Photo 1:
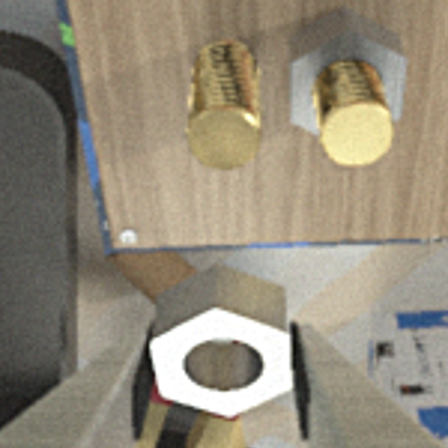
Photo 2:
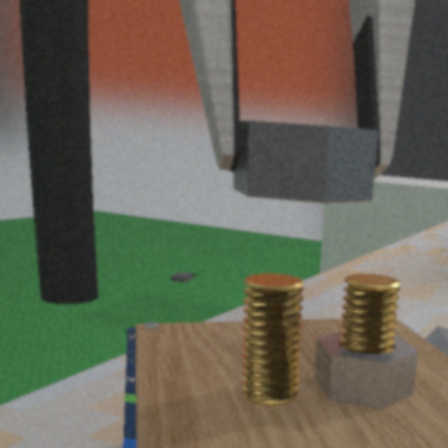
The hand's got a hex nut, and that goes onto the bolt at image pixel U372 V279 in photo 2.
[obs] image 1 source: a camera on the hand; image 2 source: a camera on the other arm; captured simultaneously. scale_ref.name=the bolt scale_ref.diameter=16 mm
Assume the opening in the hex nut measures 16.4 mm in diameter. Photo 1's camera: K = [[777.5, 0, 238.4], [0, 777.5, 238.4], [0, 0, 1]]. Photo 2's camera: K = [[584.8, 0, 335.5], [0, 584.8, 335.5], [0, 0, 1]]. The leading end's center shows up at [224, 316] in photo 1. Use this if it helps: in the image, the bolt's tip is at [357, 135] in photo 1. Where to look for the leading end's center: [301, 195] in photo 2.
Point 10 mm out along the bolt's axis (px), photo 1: [363, 162]
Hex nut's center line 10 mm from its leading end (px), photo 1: [223, 352]
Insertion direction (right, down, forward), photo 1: [0.00, -0.63, 0.78]
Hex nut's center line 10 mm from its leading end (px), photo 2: [303, 144]
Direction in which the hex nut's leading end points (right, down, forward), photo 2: [-0.07, 0.95, 0.31]
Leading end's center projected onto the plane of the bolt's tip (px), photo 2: [295, 308]
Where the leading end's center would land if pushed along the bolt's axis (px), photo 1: [225, 242]
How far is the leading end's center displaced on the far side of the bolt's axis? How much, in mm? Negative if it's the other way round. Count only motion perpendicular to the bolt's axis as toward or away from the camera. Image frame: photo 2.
-35.1
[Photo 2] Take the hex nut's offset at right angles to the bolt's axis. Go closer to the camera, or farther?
Farther.
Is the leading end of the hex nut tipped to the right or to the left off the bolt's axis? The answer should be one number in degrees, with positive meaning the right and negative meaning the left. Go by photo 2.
0
